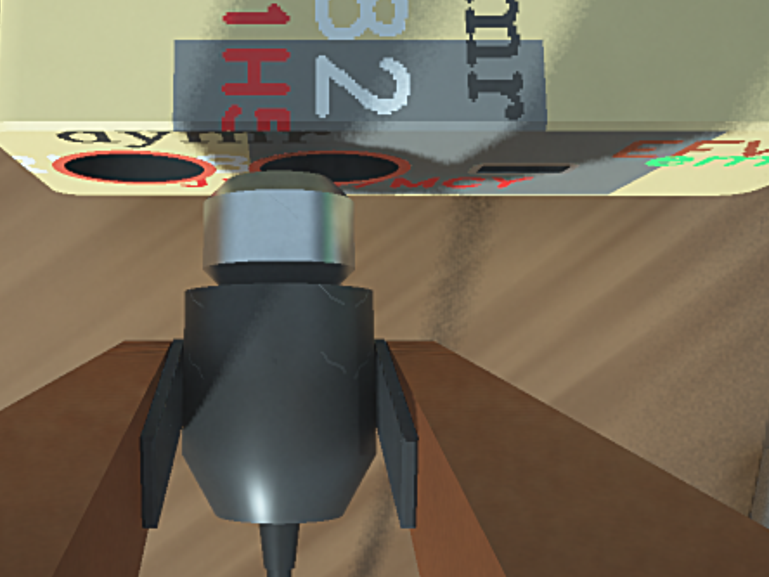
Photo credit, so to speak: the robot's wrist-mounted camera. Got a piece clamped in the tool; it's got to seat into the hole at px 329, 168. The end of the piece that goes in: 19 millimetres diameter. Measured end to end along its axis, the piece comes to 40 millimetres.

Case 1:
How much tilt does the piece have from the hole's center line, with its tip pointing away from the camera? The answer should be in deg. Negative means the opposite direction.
0
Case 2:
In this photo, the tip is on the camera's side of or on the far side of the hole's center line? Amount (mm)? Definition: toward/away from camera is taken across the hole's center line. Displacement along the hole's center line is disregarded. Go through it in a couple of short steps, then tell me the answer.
Tip at x=278, y=181, hole at x=329, y=168
Gap along the axis ≈ 4.2 mm
Pushed straight in, it lands at x=278, y=149
Its miss has a component of 19.5 px towards the camera
Scale that way ≈ 1.64 px/mm
Offset = 19.5 / 1.64 = 11.9 mm
=> Camera's side, 11.9 mm
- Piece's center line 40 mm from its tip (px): x=279, y=512
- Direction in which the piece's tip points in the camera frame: [0.00, -0.98, 0.19]
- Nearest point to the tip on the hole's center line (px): x=329, y=198
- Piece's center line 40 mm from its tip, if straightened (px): x=278, y=511
